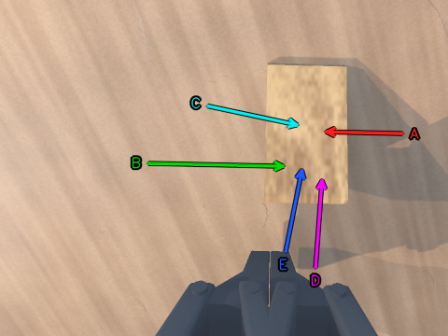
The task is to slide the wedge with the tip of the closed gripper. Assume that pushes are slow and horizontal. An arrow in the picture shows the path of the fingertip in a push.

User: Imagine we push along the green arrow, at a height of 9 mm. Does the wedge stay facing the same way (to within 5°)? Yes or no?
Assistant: No
